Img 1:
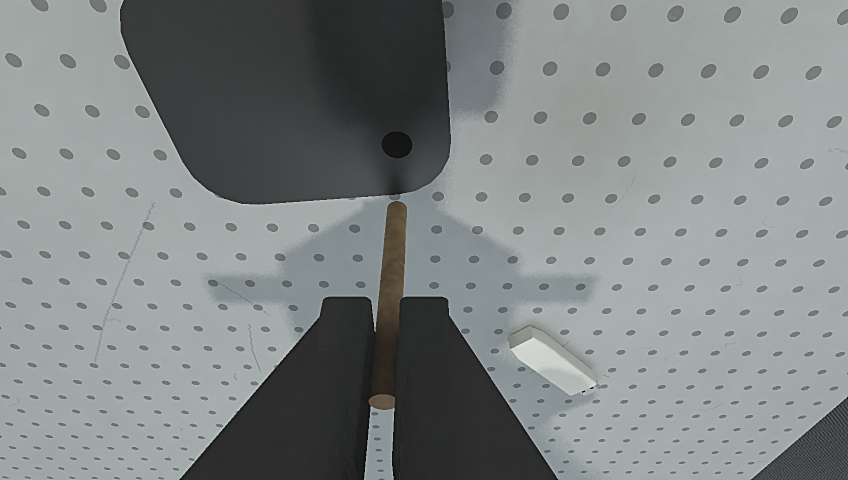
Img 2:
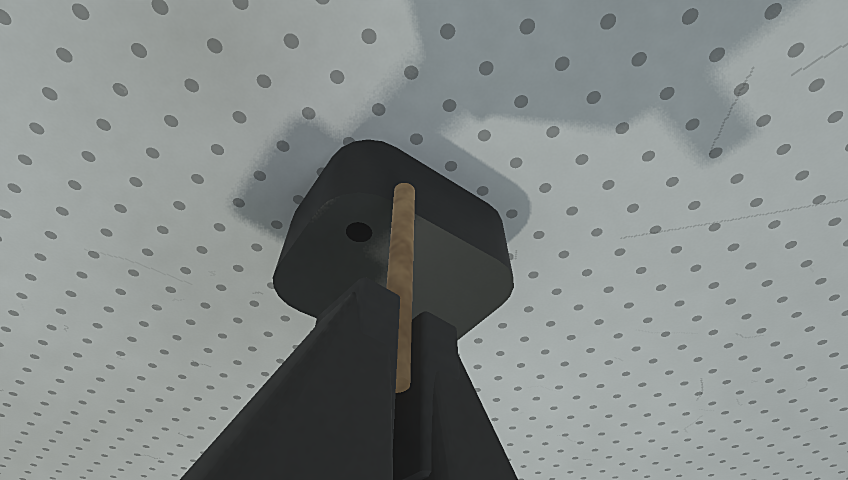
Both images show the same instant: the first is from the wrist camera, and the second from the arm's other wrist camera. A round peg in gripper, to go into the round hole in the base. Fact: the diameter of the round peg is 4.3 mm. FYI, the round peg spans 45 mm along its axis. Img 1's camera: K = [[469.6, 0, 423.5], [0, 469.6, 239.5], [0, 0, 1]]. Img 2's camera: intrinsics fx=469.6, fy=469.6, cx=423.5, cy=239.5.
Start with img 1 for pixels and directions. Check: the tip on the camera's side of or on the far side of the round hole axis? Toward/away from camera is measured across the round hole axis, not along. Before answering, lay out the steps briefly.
Img 1: tip at (397, 209), round hole at (396, 145)
Img 2: tip at (404, 191), round hole at (359, 232)
Let g be the gap along the axis, d the offset away from img 1's camera, and s the offset to the right in img 1
s ≈ 1.0 mm
In img 1 it looks 13.4 mm out along the axis: 0.51 g + 0.86 d - 0.01 s = 13.4
In img 2 it looks -9.9 mm out along the axis: 0.66 g - 0.62 d - 0.43 s = -9.9
Solving: g = 0.2 mm, d = 15.5 mm
So: far side

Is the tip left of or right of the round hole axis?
right
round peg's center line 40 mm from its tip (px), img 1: (385, 372)
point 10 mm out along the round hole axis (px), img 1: (394, 174)
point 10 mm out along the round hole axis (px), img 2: (354, 263)
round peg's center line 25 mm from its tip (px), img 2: (399, 278)
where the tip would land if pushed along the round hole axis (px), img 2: (404, 190)
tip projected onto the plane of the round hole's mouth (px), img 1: (397, 208)
